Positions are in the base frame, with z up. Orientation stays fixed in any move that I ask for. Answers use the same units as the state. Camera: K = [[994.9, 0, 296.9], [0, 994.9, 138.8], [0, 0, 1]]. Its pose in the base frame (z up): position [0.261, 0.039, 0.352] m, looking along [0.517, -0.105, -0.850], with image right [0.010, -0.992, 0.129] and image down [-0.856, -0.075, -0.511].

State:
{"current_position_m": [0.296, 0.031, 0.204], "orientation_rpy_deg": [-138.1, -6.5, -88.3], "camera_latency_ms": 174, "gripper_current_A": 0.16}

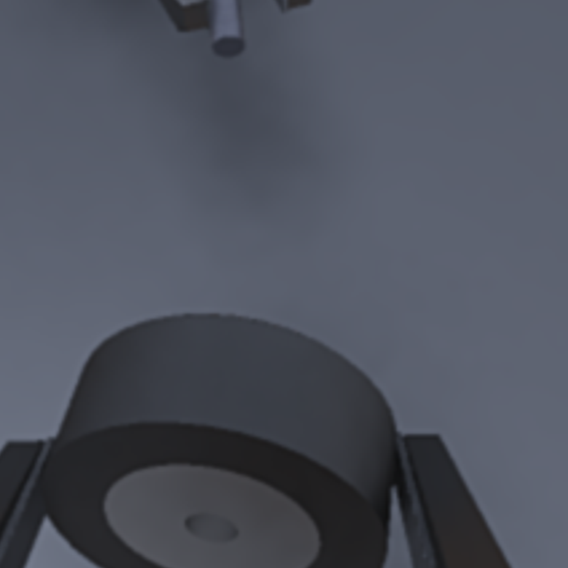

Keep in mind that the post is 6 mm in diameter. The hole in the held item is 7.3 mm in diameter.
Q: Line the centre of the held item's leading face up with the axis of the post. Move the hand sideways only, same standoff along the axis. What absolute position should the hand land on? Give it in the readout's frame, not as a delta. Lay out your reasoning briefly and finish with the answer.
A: Now at [0.296, 0.031, 0.204]
Move by [0.001, -0.004, 0.007]
x: 0.296 + 0.001 = 0.297
y: 0.031 - 0.004 = 0.027
z: 0.204 + 0.007 = 0.211
Answer: [0.297, 0.027, 0.211]
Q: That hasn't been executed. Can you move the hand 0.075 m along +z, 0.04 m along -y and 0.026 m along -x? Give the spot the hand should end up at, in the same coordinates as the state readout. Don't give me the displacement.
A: [0.270, -0.009, 0.279]
